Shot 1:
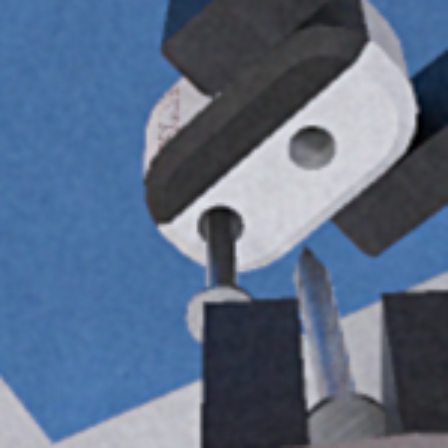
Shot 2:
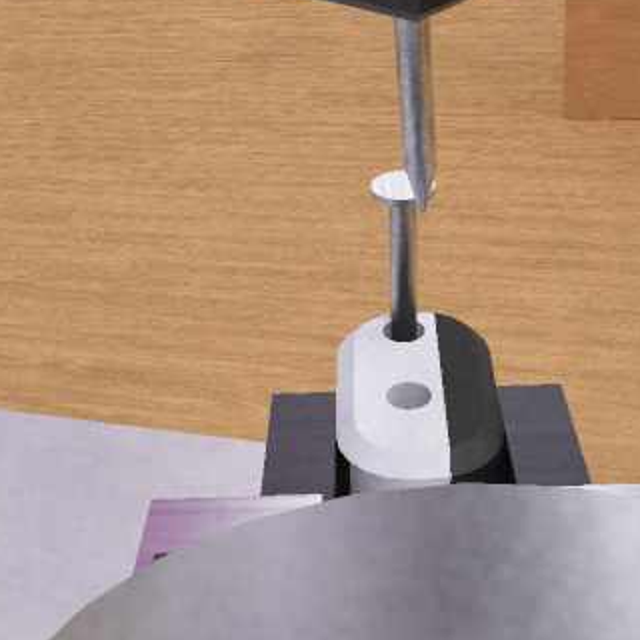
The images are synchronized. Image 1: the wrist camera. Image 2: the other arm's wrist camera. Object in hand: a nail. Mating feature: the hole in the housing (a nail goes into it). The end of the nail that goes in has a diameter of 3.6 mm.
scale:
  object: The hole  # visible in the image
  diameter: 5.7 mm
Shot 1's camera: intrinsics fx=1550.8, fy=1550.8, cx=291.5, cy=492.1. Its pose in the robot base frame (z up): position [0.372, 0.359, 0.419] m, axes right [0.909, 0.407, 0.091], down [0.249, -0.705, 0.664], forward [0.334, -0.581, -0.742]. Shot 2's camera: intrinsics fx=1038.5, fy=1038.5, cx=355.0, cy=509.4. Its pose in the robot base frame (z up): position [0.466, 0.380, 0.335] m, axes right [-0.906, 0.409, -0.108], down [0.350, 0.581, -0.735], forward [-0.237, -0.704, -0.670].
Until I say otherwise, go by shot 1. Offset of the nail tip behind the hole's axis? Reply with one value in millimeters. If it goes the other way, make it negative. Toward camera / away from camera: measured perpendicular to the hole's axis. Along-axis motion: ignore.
-0.7

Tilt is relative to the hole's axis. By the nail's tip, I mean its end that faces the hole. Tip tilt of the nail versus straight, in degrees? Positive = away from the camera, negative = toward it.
-2°

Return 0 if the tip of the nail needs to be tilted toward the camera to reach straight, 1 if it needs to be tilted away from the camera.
1

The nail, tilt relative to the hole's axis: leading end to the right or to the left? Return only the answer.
Left

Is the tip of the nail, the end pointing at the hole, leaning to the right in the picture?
No
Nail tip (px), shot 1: [305, 248]
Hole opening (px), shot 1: [312, 148]
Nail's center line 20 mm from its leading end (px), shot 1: [330, 359]
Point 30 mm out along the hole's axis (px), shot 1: [329, 281]
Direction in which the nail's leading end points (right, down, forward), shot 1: [-0.11, -0.64, 0.76]
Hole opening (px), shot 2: [408, 395]
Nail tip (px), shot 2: [423, 211]
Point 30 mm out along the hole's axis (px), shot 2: [407, 165]
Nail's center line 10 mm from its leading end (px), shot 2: [418, 123]
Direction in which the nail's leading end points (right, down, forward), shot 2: [0.10, 0.71, 0.69]
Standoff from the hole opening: 24.0 mm
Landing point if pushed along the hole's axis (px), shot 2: [422, 389]
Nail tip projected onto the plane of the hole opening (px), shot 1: [293, 145]
